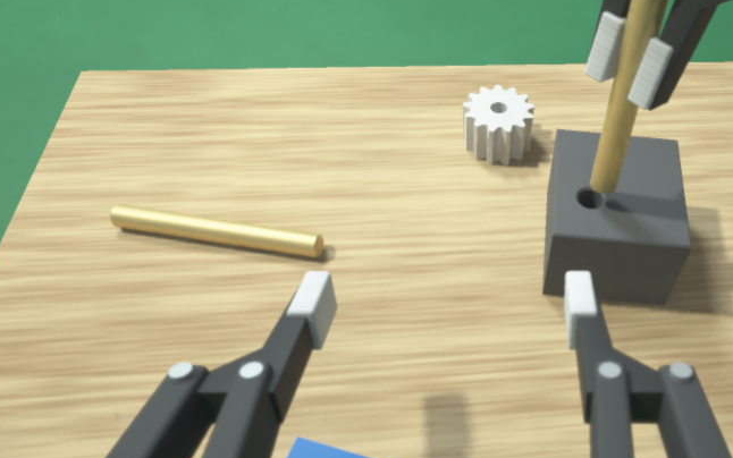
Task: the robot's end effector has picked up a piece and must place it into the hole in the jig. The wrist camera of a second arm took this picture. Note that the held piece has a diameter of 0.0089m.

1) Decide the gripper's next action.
Shift the piece 2.9 mm to the left. Then push it straight in.
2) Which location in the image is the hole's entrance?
(591, 197)
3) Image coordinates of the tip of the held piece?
(603, 185)
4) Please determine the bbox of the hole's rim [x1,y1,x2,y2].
[578, 188, 604, 207]
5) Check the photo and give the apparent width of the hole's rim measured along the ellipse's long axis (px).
27
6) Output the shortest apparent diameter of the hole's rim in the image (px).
19
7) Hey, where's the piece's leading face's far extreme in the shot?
(604, 177)
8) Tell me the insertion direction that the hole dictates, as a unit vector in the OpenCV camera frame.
[-0.07, 0.59, 0.81]
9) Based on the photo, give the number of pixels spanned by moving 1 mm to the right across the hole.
2.9
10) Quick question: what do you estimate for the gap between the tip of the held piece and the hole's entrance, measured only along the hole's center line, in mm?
6.6
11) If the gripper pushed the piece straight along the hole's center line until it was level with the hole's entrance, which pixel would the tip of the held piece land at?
(599, 199)
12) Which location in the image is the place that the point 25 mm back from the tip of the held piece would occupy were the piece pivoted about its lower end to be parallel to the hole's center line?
(617, 127)
